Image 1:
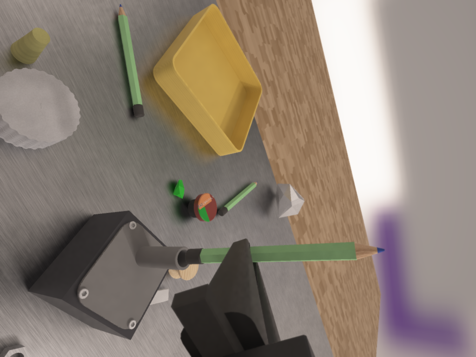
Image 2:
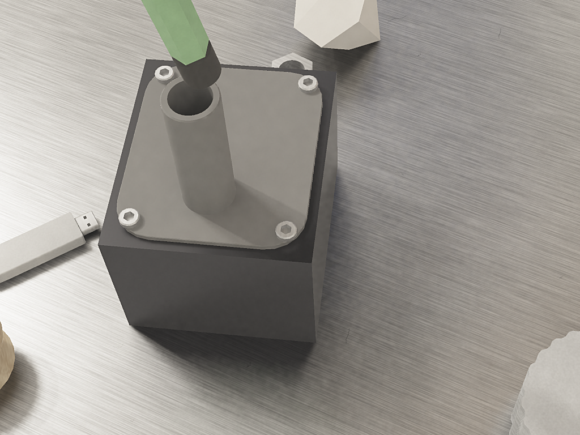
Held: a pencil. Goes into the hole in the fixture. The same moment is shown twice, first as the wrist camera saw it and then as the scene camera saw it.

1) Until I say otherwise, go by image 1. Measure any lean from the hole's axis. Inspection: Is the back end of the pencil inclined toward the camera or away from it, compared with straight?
The back end is inclined 10.8° away from the camera.

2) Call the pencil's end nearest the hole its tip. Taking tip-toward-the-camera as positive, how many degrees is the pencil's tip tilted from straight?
10.8 degrees

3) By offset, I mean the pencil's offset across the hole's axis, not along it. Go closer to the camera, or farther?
Farther.

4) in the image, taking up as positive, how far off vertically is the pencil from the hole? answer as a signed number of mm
+1.3 mm

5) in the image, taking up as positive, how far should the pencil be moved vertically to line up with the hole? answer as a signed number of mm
-1.3 mm

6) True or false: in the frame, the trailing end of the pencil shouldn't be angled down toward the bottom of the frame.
False

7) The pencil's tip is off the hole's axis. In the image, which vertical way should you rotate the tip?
Up
